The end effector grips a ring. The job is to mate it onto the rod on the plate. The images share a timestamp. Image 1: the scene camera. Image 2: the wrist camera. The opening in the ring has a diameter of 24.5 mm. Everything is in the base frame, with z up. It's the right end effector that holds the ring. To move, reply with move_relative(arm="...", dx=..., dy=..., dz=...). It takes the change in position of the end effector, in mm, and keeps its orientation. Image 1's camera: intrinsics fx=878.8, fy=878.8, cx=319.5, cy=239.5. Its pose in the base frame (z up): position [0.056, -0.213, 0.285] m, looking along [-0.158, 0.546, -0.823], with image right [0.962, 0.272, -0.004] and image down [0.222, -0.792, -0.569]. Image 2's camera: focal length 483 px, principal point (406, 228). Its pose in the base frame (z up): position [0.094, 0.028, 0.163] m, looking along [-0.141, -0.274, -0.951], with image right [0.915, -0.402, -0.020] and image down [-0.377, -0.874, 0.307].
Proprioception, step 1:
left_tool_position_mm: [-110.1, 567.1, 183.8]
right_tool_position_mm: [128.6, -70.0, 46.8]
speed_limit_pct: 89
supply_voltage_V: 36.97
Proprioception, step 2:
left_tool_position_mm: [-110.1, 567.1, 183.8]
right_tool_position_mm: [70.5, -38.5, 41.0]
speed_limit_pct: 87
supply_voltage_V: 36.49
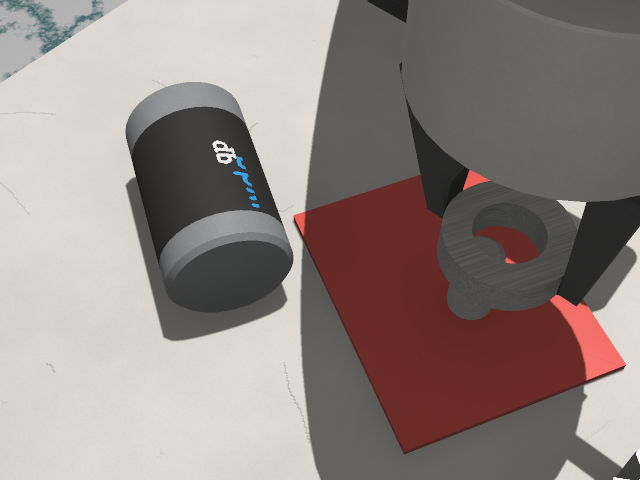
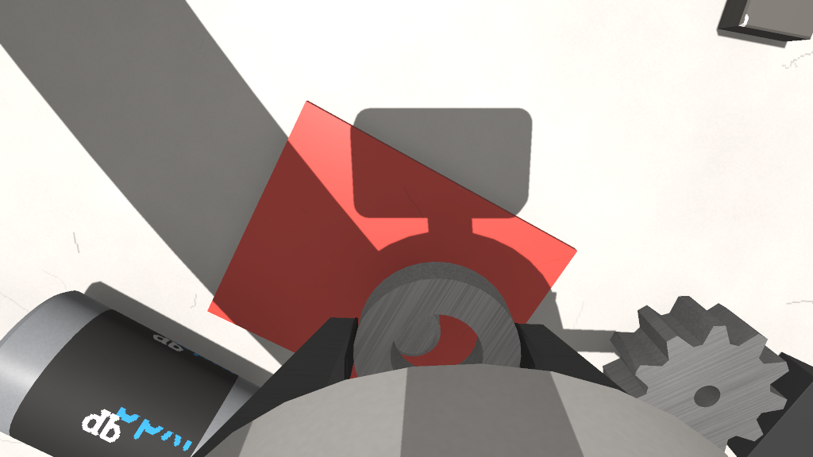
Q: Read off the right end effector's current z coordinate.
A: 41.0
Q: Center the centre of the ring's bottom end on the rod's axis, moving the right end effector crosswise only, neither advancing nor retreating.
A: move_relative(arm="right", dx=-6.8, dy=0.7, dz=0.0)
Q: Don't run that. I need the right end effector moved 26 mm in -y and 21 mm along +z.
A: move_relative(arm="right", dx=0.0, dy=-26.0, dz=21.0)
